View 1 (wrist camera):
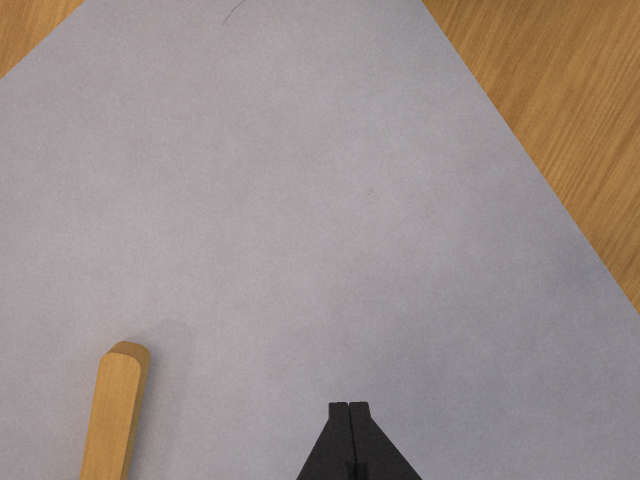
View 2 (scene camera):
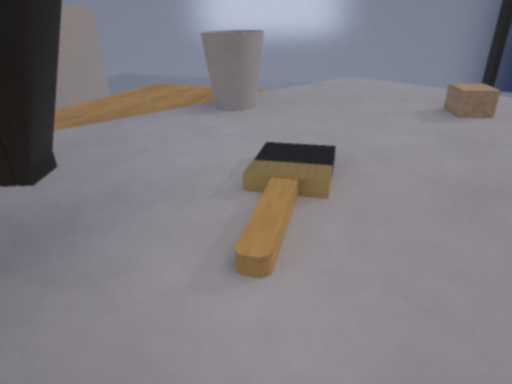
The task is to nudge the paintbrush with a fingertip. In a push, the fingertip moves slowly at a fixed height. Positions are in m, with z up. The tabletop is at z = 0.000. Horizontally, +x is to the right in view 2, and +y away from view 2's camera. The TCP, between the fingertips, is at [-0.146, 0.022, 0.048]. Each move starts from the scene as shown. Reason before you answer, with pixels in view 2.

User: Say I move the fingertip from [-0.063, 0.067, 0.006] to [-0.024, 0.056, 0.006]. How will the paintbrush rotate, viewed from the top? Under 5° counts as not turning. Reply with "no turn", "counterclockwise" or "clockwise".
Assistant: Center of mass: [287, 180]
Path: [231, 207] to [298, 214]
Looking along the push, its line passes 0.044 m right of the center of mass.
Pushing on the right turns it counterclockwise.
Answer: counterclockwise

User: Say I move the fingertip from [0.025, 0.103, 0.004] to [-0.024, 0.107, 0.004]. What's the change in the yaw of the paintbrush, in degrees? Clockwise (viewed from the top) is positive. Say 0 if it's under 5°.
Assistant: Center of mass: [287, 180]
Path: [362, 180] to [291, 180]
Looking along the push, its line passes 0.005 m right of the center of mass.
Pushing on the right turns it counterclockwise.
Answer: -16

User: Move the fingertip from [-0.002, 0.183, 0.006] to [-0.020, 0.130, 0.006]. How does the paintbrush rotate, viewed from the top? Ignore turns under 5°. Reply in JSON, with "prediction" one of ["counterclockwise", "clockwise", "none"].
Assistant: Center of mass: [287, 180]
Path: [308, 141] to [294, 164]
Looking along the push, its line passes 0.002 m right of the center of mass.
That leaves almost no lever to turn it.
Answer: {"prediction": "none"}
